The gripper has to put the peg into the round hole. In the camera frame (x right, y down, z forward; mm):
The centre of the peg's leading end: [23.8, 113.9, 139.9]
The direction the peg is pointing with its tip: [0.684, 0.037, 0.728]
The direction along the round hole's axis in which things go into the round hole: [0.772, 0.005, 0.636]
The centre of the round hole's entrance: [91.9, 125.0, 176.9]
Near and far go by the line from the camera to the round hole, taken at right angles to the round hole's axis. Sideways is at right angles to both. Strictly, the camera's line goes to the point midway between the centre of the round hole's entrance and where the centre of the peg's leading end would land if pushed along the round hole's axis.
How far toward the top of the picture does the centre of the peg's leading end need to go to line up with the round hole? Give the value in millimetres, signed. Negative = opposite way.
-18
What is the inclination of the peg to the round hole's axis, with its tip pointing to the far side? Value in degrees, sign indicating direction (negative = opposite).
6
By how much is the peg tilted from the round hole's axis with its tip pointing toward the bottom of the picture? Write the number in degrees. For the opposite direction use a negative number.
-5
